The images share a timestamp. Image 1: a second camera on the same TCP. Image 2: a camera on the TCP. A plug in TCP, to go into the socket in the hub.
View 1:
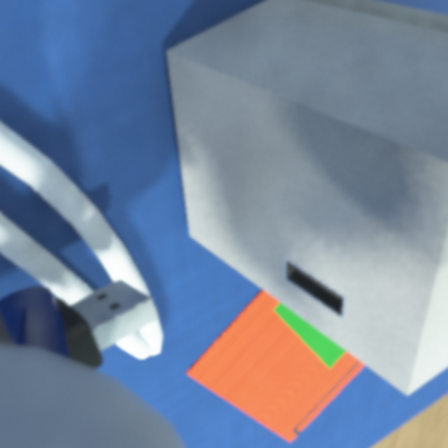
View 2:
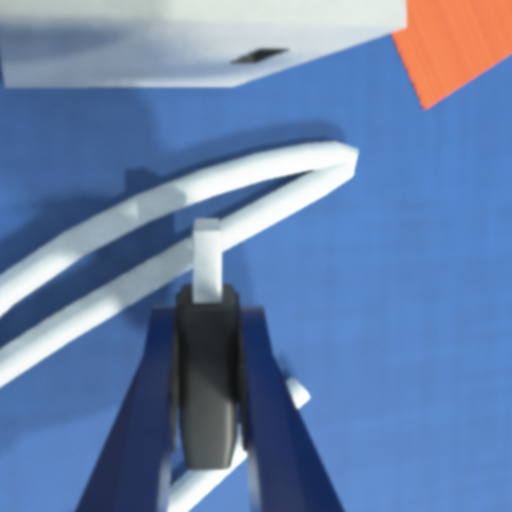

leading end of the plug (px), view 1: (139, 297)
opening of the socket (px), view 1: (313, 287)
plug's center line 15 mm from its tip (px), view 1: (66, 336)
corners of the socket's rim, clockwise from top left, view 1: (286, 259), (344, 297), (342, 317), (286, 278)
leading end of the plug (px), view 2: (206, 223)
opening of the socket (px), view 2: (257, 56)
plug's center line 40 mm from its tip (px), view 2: (208, 450)
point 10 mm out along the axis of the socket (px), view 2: (260, 127)
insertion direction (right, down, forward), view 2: [-0.04, -1.00, -0.07]
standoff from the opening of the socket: 0.0251 m
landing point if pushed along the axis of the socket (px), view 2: (200, 72)
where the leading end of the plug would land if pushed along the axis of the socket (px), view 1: (249, 230)
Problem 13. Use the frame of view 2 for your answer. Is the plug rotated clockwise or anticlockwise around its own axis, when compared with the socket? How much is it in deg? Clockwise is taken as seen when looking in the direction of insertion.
anticlockwise, 18.9°
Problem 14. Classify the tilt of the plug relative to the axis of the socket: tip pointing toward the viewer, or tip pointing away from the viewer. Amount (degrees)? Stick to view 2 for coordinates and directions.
toward, 1.7°
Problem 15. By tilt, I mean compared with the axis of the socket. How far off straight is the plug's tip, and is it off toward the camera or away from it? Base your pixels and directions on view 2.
1.7°, toward the camera
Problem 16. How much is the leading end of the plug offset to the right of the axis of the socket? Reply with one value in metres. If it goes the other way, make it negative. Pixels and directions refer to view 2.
-0.0088
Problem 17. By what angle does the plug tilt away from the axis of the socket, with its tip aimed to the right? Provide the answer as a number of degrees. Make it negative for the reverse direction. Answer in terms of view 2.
2.1
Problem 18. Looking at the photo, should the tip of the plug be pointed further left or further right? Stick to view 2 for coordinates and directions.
It should be pointed further left.
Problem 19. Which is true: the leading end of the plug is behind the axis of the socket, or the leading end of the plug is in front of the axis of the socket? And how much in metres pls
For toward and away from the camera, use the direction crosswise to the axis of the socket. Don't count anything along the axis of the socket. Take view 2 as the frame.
behind, 0.0129 m
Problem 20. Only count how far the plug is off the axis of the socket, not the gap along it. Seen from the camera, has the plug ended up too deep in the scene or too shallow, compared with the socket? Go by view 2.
Too deep
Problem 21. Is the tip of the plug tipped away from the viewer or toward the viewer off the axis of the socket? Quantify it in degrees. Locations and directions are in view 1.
toward, 0.3°
